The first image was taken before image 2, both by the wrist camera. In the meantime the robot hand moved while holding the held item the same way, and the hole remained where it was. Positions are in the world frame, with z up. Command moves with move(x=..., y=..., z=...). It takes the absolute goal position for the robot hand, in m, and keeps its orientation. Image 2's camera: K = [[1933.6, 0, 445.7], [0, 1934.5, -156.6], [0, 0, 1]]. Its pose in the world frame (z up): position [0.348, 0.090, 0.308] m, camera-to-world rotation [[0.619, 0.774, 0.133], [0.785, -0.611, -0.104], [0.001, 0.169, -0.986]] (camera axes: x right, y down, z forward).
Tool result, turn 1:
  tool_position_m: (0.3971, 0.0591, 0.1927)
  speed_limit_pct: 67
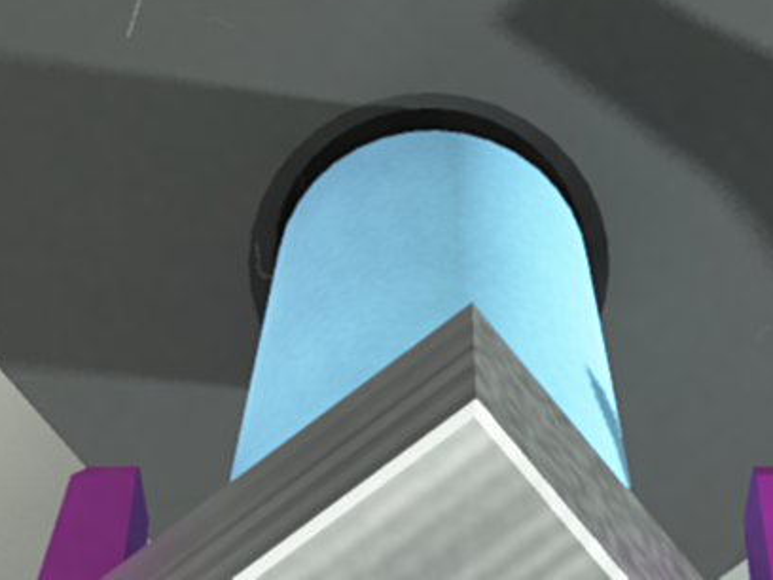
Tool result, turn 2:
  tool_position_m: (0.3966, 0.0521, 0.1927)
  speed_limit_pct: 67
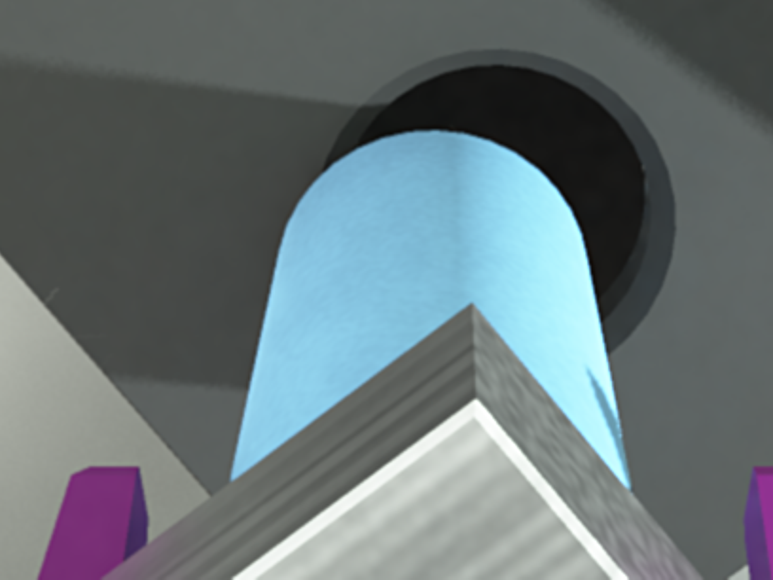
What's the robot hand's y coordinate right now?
0.0521 m
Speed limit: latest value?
67%
